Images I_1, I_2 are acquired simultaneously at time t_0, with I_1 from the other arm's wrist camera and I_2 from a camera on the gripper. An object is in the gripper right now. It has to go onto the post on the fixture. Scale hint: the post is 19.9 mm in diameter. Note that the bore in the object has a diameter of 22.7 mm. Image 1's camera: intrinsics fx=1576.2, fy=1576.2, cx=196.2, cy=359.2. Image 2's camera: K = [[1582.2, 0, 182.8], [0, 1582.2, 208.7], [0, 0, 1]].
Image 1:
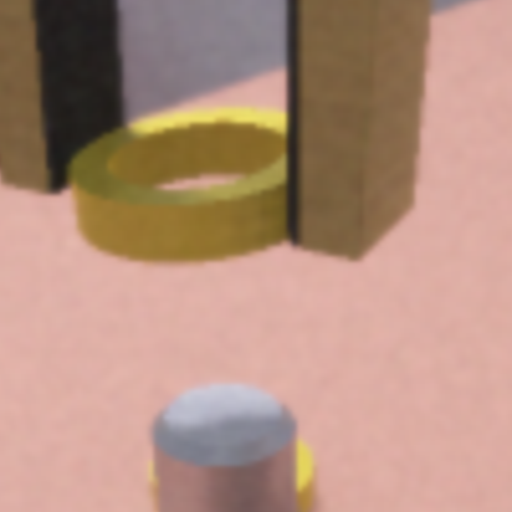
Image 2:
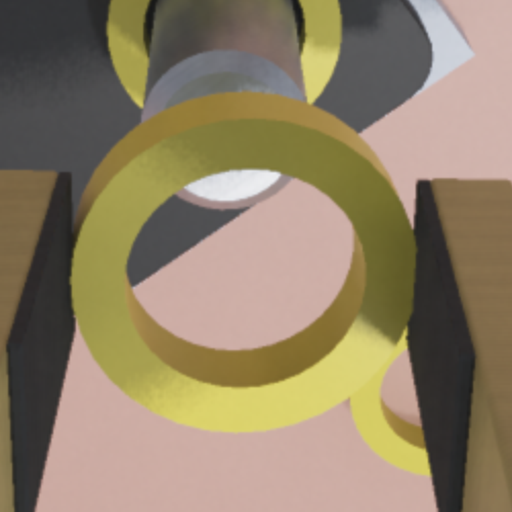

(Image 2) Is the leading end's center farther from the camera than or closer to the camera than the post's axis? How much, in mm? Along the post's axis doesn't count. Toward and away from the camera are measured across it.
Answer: 0 mm
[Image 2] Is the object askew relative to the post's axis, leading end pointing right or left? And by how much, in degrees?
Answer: 4.3 deg left
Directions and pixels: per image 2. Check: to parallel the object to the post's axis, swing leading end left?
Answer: No
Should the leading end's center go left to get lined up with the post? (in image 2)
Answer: Yes
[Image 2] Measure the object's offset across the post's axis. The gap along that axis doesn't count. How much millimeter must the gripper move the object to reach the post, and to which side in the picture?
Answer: 1 mm to the left
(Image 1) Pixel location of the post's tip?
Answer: [222, 413]
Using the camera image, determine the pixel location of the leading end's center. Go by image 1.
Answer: [205, 210]
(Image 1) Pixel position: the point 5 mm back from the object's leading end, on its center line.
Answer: [200, 173]
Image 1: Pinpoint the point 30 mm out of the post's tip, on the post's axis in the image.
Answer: [212, 213]
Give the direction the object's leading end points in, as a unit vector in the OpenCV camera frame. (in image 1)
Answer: [0.12, 0.88, 0.47]
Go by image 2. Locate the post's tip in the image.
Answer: [225, 137]
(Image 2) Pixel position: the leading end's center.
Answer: [238, 248]
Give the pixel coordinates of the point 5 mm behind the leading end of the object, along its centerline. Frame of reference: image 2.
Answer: [243, 269]
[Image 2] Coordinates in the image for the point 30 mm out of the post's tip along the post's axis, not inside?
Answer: [226, 246]
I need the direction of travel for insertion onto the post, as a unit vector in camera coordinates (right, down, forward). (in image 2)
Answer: [0.02, -0.40, 0.92]
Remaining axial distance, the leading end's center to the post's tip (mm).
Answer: 30 mm
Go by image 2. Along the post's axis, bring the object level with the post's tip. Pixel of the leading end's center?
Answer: [235, 138]
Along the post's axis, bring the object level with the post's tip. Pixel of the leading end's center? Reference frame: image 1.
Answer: [215, 411]
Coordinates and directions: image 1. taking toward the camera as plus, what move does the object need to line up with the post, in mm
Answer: +1 mm
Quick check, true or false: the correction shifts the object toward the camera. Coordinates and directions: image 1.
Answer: True
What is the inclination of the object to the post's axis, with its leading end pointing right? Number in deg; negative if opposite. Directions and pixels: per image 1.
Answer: 3.7
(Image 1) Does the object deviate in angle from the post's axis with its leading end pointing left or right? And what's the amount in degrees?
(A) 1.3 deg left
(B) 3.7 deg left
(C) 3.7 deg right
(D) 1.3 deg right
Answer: C
